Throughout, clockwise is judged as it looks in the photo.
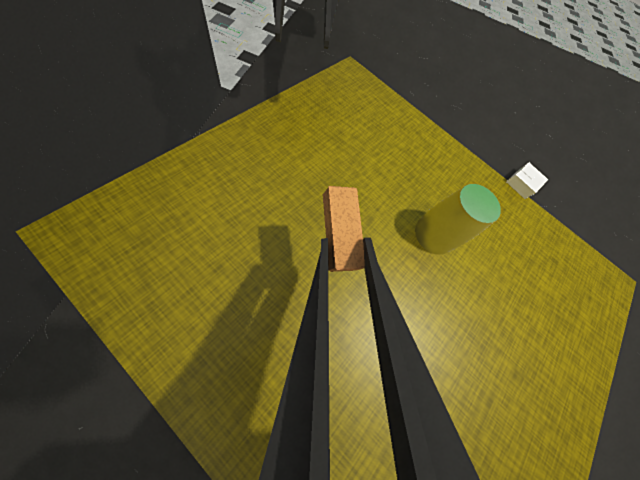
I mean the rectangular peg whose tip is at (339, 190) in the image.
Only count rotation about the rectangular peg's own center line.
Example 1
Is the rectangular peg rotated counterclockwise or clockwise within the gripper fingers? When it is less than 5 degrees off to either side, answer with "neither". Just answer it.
Clockwise
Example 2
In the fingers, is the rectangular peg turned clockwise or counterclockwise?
Clockwise
